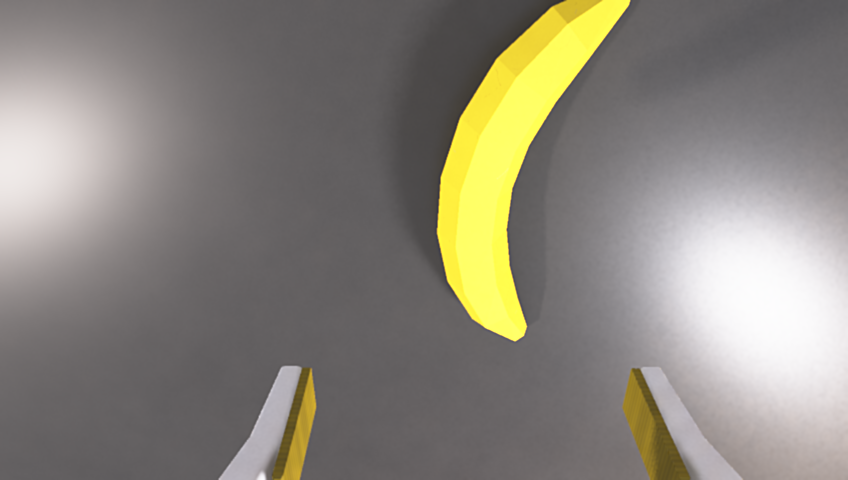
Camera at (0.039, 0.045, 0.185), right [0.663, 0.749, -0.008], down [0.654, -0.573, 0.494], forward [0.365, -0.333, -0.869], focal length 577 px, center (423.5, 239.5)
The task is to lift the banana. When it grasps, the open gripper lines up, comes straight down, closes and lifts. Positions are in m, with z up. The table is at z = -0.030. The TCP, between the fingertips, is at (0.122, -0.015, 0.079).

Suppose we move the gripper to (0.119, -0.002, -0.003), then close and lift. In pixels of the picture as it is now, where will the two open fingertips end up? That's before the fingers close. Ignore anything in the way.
(370, 201) and (584, 201)

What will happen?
The fingers miss it, and close on air.
